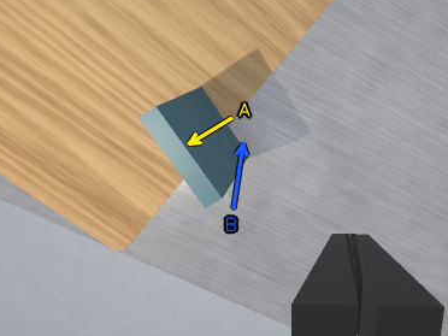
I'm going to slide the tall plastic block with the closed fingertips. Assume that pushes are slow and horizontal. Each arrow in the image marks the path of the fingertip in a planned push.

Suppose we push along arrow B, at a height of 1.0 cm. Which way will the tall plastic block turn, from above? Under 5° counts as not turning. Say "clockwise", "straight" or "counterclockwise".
counterclockwise
